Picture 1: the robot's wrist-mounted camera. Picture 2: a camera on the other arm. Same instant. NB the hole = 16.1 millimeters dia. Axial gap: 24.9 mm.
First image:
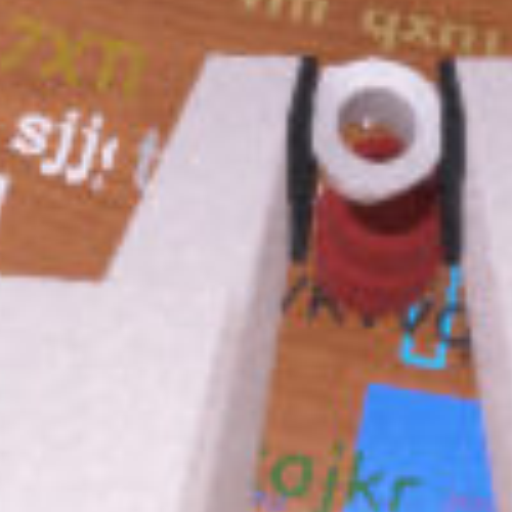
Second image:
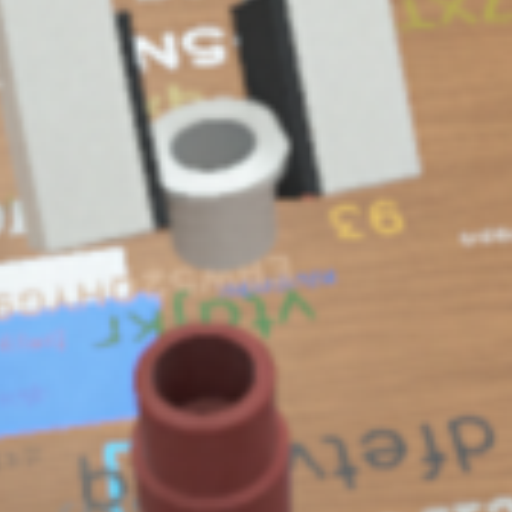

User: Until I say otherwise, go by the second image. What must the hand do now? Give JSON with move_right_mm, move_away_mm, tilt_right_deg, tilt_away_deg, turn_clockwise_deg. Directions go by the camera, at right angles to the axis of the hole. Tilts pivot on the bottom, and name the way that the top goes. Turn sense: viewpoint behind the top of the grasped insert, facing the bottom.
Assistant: {"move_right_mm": -4.3, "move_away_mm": -3.9, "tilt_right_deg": 3, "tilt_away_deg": -3, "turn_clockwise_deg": 0}
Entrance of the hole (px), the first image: (389, 193)
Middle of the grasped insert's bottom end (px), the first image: (367, 156)
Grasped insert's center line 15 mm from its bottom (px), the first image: (376, 126)
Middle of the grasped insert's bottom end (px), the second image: (224, 235)
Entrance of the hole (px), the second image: (203, 373)
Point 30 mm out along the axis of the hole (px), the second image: (192, 230)
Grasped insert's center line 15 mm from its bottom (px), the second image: (213, 151)
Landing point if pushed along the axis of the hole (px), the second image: (230, 351)
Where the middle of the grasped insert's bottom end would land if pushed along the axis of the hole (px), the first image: (359, 206)
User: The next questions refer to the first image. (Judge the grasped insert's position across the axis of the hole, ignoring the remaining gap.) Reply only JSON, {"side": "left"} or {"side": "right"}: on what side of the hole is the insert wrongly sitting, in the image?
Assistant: {"side": "left"}
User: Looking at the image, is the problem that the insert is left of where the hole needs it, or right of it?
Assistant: It's left of it.
